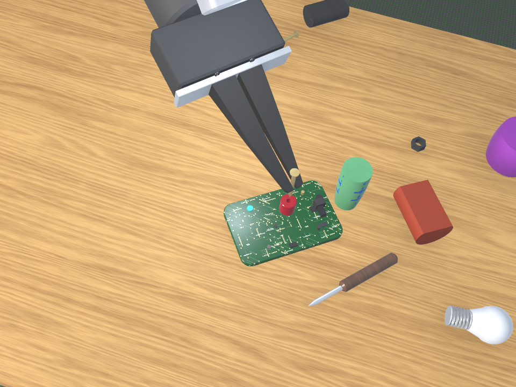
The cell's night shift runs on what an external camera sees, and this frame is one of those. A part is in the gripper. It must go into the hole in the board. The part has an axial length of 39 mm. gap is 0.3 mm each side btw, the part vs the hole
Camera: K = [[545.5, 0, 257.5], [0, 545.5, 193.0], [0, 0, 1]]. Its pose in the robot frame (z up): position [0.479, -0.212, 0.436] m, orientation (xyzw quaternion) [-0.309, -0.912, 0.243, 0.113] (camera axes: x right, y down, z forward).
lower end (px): x=289, y=196
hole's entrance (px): x=288, y=200
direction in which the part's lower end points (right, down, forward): [-0.05, 0.51, 0.86]
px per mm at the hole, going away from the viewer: 1.0
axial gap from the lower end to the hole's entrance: 7 mm
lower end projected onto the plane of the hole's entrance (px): x=288, y=200
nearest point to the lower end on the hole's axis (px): x=289, y=196

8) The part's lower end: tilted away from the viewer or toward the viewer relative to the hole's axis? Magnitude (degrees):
0 degrees

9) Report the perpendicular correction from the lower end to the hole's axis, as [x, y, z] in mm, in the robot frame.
[0.0, -0.2, 0.0]

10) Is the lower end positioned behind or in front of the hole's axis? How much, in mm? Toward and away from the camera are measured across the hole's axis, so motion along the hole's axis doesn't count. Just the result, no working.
0 mm

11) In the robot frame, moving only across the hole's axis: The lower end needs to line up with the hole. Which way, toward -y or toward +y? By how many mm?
0 mm

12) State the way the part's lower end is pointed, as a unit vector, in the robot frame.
[0.00, 0.00, -1.00]
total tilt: 0 degrees
